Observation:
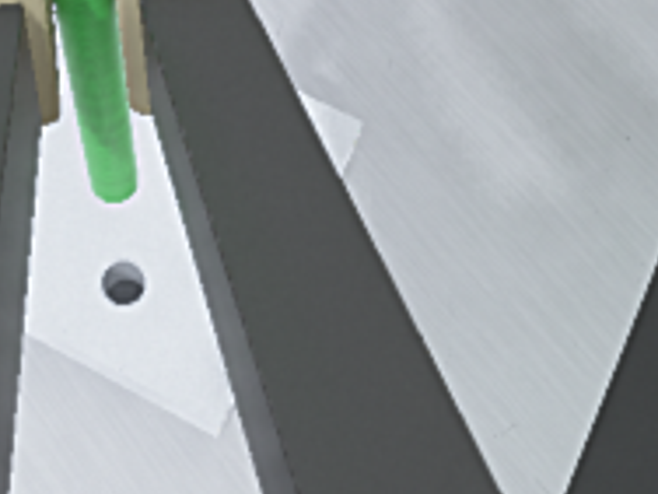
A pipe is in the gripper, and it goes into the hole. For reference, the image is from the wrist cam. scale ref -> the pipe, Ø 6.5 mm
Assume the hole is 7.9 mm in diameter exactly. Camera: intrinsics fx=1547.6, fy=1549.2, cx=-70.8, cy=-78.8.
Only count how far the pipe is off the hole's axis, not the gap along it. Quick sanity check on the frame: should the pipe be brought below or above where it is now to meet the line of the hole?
Above

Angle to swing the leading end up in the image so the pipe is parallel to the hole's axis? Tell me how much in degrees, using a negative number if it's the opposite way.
6.4

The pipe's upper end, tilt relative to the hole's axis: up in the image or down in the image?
Up

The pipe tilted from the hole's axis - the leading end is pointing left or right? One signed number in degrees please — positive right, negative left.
0.5
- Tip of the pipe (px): (114, 180)
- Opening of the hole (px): (123, 282)
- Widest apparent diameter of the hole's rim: 45 px
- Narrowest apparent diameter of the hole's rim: 43 px
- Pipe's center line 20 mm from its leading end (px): (104, 122)
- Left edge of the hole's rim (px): (101, 283)
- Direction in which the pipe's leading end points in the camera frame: [0.16, 0.49, 0.86]
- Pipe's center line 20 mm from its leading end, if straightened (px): (106, 140)
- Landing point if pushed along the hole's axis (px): (134, 290)
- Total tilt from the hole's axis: 6.4°
